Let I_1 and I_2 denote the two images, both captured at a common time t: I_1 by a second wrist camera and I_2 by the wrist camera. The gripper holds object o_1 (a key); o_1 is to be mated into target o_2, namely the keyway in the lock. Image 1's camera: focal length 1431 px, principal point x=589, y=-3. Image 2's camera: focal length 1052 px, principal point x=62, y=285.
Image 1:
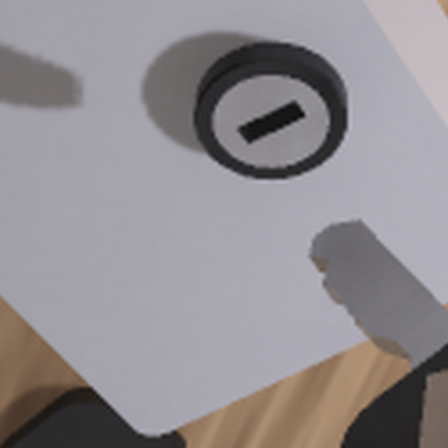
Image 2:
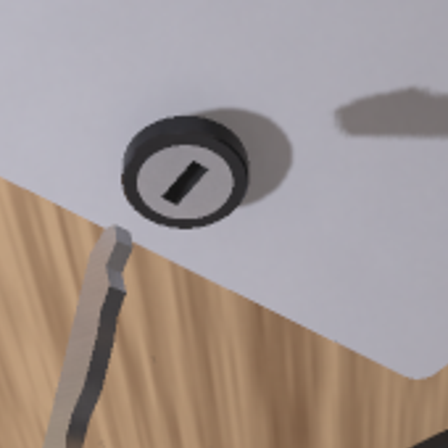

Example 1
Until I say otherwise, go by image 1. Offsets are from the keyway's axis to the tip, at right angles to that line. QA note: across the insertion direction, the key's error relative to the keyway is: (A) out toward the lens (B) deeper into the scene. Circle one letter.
B
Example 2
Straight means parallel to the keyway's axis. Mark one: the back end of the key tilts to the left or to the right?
right
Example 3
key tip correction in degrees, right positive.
19
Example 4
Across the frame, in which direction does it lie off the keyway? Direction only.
right
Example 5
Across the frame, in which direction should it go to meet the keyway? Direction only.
left
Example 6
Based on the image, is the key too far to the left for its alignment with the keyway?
No
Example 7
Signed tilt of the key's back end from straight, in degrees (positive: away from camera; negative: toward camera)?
-16°
